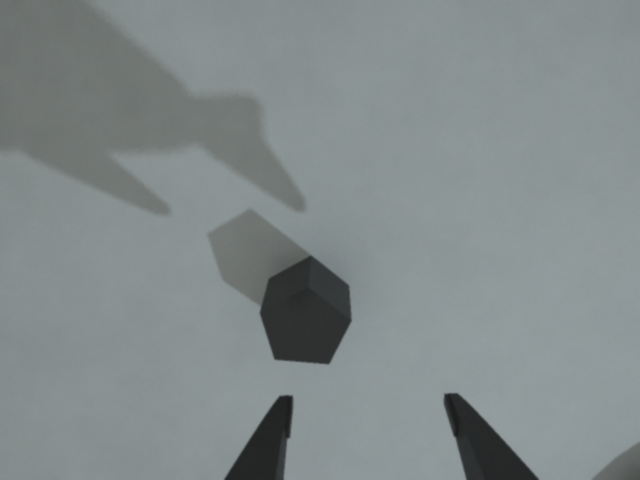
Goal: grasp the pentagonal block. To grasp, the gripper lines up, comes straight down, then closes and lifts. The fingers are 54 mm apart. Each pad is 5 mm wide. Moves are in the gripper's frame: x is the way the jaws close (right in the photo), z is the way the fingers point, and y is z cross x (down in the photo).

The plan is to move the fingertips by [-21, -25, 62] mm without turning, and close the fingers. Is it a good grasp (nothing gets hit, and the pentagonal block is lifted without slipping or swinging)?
No.
